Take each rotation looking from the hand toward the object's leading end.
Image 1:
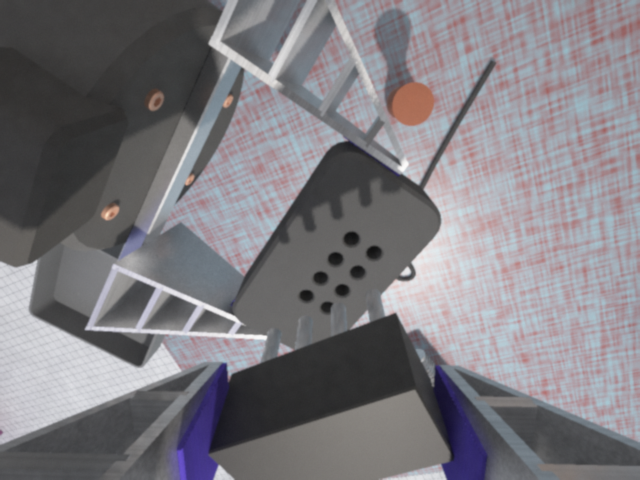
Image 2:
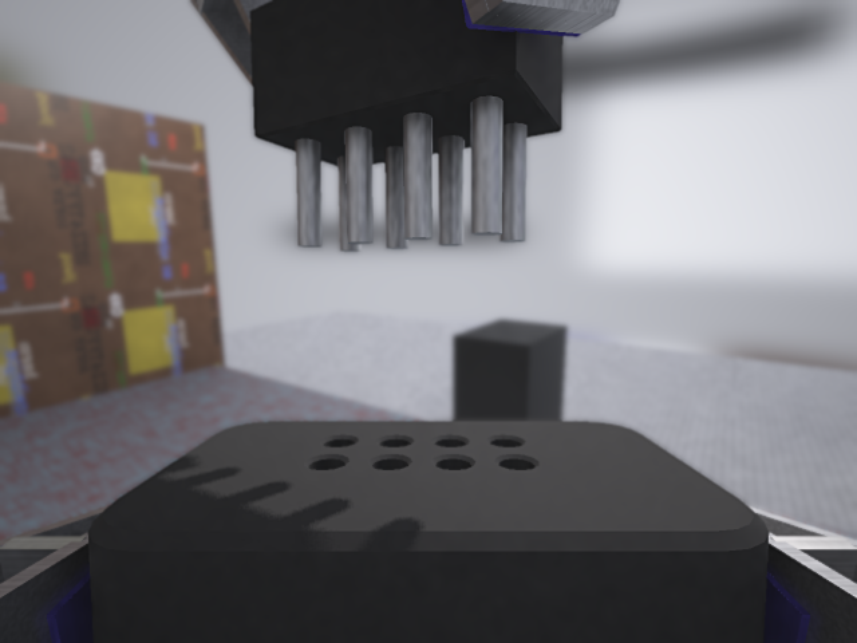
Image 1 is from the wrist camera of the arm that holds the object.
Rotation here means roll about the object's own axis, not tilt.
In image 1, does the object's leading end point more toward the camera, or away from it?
away

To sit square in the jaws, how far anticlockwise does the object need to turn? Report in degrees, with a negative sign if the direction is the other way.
-27

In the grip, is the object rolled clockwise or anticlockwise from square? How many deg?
anticlockwise, 27 degrees
